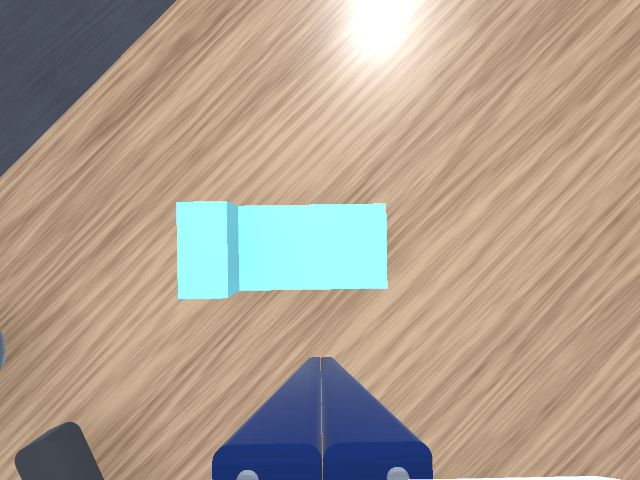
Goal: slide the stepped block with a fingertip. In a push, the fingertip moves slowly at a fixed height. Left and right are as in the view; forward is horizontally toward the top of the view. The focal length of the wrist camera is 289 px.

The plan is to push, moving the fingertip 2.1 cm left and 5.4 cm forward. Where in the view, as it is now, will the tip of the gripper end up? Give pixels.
(282, 262)

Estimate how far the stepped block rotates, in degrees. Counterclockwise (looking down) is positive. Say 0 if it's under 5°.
0
